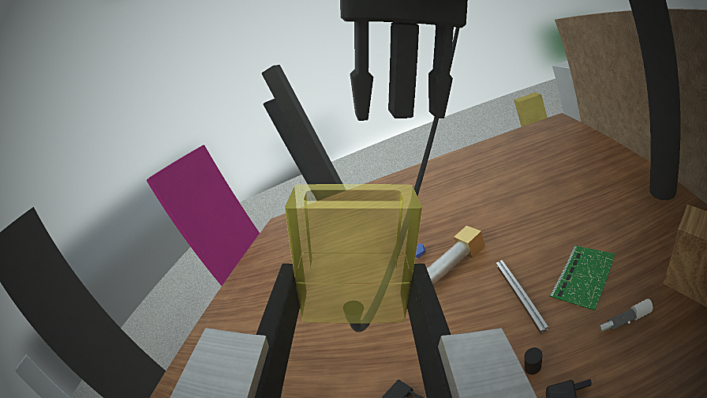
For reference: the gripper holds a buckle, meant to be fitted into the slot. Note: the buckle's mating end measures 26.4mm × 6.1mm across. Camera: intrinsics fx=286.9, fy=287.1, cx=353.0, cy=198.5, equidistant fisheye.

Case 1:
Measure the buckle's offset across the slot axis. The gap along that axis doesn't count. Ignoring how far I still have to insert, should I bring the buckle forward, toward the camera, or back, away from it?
I should bring it forward.
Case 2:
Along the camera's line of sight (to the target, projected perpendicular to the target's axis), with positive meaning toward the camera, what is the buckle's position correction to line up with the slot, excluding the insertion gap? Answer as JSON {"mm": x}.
{"mm": 3.3}
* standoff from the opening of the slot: 22.6 mm
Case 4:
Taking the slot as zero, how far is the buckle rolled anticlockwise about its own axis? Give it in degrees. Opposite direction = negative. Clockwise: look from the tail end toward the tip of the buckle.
8
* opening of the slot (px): x=353, y=195
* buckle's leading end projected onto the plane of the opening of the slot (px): x=396, y=192
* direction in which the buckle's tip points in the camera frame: [0.01, 0.80, 0.60]
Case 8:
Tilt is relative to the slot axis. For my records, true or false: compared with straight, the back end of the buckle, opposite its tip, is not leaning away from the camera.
True
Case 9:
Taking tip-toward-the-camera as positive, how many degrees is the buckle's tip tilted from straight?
-11 degrees
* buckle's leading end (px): x=400, y=115
